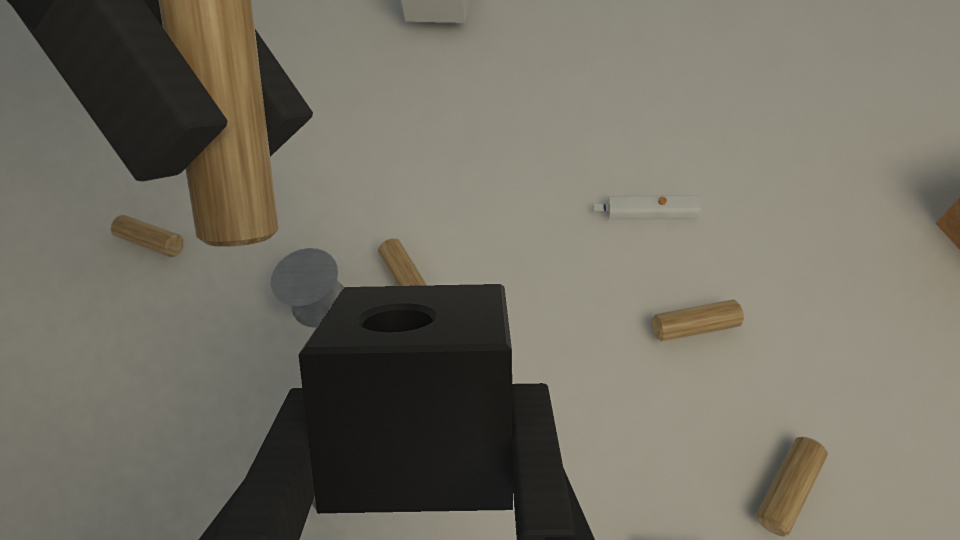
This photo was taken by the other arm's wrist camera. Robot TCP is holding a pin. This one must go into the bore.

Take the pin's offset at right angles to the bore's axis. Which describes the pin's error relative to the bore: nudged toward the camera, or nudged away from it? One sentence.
It's nudged toward the camera.
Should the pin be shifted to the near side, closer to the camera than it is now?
No
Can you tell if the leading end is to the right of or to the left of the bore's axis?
Left
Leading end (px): (239, 238)
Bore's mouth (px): (397, 316)
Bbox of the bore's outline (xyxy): [362, 305, 431, 330]
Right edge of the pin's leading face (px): (272, 236)
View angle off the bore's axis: 69°
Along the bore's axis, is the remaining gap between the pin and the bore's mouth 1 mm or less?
No
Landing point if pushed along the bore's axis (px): (255, 355)
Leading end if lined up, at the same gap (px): (390, 214)
